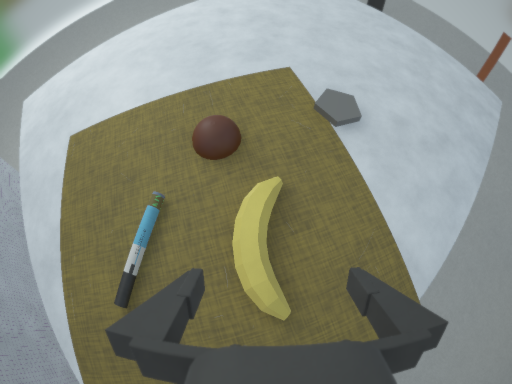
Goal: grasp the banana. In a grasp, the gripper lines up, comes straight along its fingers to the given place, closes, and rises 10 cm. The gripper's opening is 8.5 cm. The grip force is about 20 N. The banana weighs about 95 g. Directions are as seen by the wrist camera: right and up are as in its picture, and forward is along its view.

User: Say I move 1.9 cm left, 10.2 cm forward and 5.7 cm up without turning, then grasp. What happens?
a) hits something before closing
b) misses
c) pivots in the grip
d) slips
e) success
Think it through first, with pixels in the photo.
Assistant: Open fingertips: (206, 185) and (292, 186)
Their height above the table: 4.7 cm
Way in: clear.
Between the pads: nothing. They close 2.1 cm short of it.
Answer: b

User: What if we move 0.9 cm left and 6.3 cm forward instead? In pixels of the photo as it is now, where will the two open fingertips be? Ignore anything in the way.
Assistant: (209, 252) and (310, 253)

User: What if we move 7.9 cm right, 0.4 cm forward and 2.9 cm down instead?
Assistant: (331, 316) and (432, 298)
